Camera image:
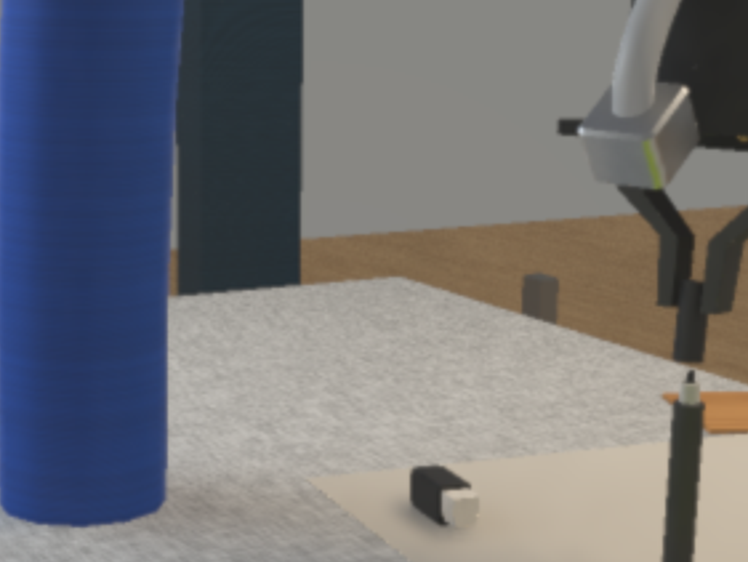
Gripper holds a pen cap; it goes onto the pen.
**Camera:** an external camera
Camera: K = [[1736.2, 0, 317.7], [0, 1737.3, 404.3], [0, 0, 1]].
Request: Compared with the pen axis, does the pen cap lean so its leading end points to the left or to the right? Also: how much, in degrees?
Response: 2° left

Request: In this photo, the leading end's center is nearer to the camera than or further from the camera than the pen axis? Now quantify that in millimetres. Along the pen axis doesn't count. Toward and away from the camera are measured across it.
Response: Can't tell exactly from this view: somewhere between 10.0 mm nearer and 9.0 mm further. A closer look or another angle would help.

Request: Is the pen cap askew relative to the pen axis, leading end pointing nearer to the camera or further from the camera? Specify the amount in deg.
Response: 6° nearer

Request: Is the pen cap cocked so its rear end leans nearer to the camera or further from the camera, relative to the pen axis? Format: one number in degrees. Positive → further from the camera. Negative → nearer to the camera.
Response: 6
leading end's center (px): [687, 361]
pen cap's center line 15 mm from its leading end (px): [692, 321]
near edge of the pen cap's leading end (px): [687, 363]
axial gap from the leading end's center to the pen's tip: 4.2 mm
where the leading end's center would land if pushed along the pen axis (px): [687, 372]
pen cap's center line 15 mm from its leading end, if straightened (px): [690, 321]
